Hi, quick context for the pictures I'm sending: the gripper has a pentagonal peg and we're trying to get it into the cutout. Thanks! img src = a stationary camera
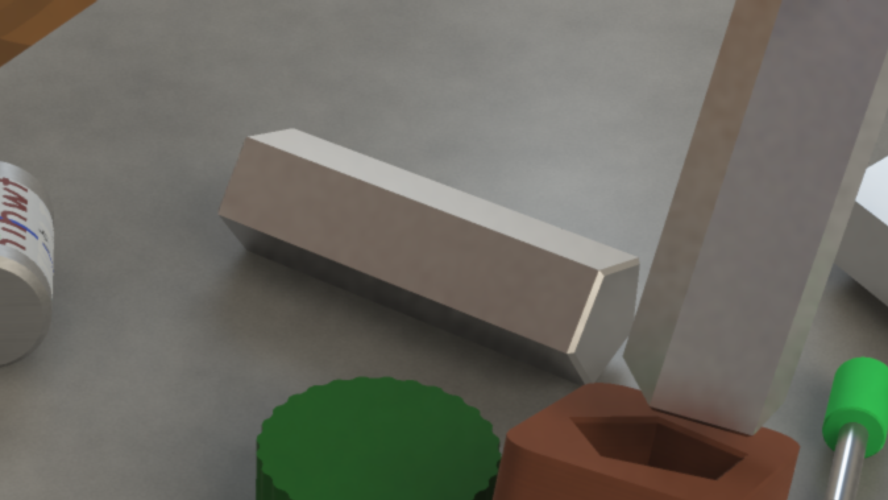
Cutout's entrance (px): (658, 444)
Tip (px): (700, 395)
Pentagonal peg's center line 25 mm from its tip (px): (737, 286)
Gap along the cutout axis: 11 mm
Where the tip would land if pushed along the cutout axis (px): (689, 444)
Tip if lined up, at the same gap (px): (669, 394)
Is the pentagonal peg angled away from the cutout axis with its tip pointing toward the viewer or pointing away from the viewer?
Away
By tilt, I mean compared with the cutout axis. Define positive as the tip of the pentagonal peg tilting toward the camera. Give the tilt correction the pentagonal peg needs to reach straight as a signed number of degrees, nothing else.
8
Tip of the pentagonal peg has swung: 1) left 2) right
1
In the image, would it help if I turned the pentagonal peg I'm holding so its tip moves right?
Yes
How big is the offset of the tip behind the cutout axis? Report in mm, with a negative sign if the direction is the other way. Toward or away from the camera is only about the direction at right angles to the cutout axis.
5
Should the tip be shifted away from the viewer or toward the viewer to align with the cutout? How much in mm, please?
5 mm toward
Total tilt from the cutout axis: 10°
